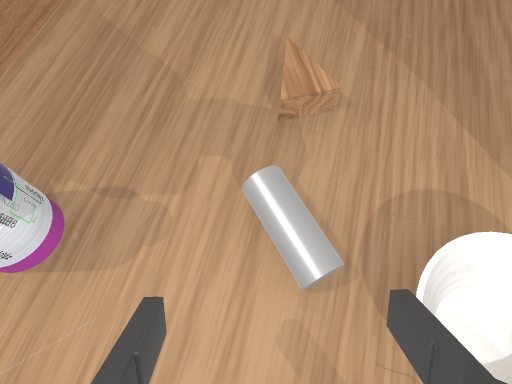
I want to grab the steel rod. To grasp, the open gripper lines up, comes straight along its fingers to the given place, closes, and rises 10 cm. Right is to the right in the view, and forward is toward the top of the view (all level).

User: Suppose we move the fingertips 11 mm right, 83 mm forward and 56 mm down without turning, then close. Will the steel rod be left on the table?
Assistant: Yes
